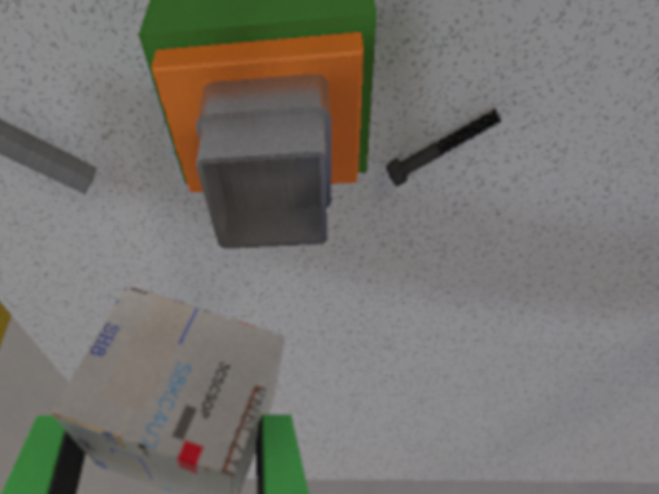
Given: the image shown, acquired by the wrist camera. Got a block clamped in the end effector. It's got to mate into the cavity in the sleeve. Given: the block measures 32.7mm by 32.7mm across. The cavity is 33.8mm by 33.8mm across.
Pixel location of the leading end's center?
(209, 348)

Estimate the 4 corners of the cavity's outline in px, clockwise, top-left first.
(201, 164), (319, 156), (322, 240), (223, 245)

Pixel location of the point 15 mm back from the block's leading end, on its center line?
(181, 409)

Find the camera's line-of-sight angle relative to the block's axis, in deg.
65

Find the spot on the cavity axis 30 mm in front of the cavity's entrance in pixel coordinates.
(262, 281)

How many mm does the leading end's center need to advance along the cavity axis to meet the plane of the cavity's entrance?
61.9 mm

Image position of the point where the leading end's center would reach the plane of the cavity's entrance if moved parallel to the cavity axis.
(230, 163)

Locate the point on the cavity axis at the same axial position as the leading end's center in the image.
(257, 382)

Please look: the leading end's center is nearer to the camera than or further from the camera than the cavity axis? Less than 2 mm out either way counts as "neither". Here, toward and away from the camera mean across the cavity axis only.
Nearer

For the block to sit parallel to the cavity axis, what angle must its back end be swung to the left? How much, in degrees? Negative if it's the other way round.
-16

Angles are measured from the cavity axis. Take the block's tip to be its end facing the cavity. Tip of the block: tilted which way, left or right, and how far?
16° to the right

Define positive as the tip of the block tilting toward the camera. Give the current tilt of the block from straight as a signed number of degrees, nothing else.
4

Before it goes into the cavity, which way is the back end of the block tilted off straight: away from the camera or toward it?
The back end is tilted 4° away from the camera.

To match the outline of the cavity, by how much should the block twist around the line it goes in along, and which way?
Anticlockwise, 10°.

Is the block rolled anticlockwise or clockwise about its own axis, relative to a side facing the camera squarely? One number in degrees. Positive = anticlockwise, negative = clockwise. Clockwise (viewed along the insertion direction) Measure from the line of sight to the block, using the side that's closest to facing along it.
13

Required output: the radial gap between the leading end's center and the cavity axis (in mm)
18.6
